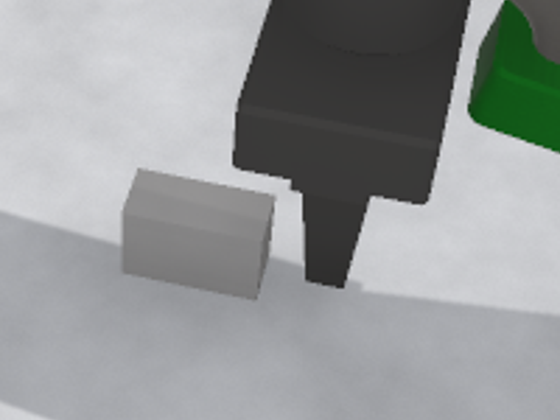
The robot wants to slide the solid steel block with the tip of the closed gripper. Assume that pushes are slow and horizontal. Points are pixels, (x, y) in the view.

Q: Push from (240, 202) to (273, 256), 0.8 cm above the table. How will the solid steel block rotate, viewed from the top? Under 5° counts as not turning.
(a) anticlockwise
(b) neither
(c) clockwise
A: c
